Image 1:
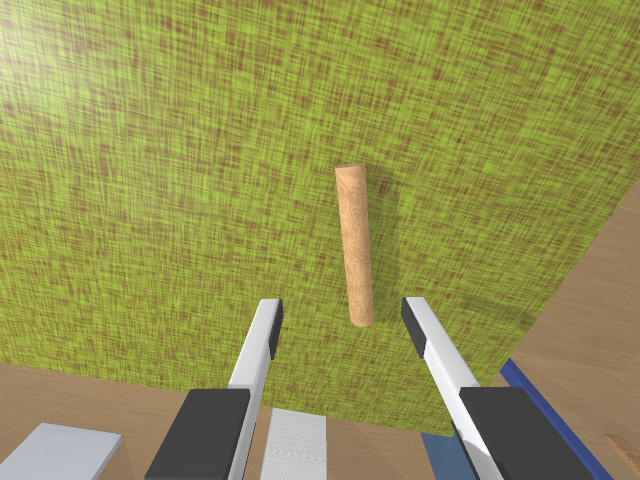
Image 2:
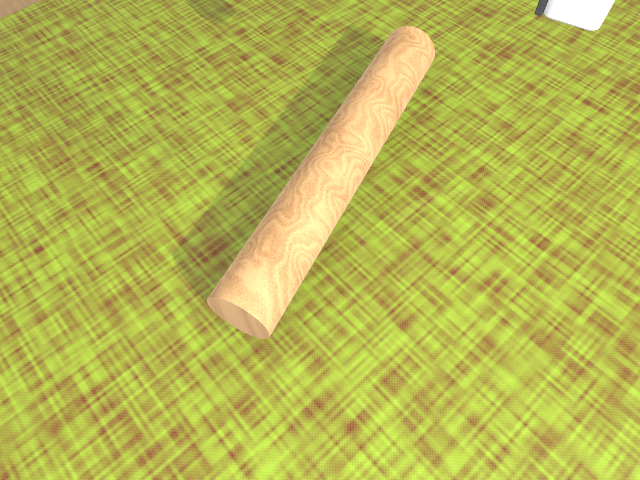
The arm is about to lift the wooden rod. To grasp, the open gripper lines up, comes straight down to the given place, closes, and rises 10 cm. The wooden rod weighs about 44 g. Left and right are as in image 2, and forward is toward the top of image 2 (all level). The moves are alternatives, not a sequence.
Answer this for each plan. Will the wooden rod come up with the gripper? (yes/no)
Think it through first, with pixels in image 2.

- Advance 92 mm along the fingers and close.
Open fingertips: (302, 159) and (456, 234)
Their height above the table: 10 mm
Way in: clear.
The fingers overlap it by 14 mm from their tips.
Width at the pads: 25 mm
Once gripped, the pads press on it about 5° from head-on.
Weight: about 44 g
Center of mass: (340, 159), 7 mm horizontally from the middle of where it's gripped
The pads can hold that.
Answer: yes

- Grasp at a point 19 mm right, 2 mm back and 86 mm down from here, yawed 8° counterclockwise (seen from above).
Open fingertips: (341, 161) and (518, 218)
Their height above the table: 17 mm
Way in: a finger hits the wooden rod at (330, 153).
Answer: no

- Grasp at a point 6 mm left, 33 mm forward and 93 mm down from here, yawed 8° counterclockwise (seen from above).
Open fingertips: (285, 114) and (434, 161)
Their height above the table: 9 mm
Way in: clear.
The fingers overlap it by 16 mm from their tips.
Width at the pads: 24 mm
Once gripped, the pads press on it head-on.
Weight: about 44 g
Center of mass: (340, 159), 17 mm horizontally from the middle of where it's gripped
The pads can hold that.
Answer: yes

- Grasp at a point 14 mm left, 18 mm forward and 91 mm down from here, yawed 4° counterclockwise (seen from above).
Open fingertips: (267, 131) and (416, 191)
Their height above the table: 11 mm
Way in: clear.
The fingers overlap it by 13 mm from their tips.
Width at the pads: 24 mm
Once gripped, the pads press on it head-on.
Weight: about 44 g
Center of mass: (340, 159), 1 mm horizontally from the middle of where it's gripped
The pads can hold that.
Answer: yes

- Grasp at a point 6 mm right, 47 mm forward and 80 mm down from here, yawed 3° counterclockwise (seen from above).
Open fingertips: (313, 65) and (462, 117)
Their height above the table: 22 mm
Way in: clear.
The fingers overlap it by 2 mm from their tips.
They meet a corner or a slope.
That's too steep for friction to hold.
Answer: no

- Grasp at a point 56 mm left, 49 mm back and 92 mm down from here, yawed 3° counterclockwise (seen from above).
Open fingertips: (144, 266) and (309, 357)
Their height above the table: 10 mm
Way in: clear.
The fingers overlap it by 14 mm from their tips.
Width at the pads: 23 mm
Once gripped, the pads press on it head-on.
Weight: about 44 g
Center of mass: (340, 159), 77 mm horizontally from the middle of where it's gripped
The pads can hold that.
Answer: yes
